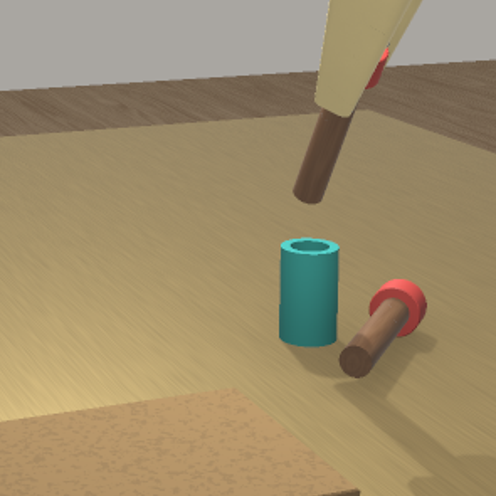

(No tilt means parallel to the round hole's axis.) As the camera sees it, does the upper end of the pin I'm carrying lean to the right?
Yes
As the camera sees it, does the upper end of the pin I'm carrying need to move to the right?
No
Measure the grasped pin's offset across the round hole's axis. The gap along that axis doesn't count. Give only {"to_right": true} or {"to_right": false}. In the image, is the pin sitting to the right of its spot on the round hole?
{"to_right": false}
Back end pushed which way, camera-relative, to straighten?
Away from the camera.
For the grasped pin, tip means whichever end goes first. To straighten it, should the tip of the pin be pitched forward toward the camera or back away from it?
The tip should be pitched forward toward the camera.
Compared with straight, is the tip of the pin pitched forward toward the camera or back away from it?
The tip is pitched back away from the camera.
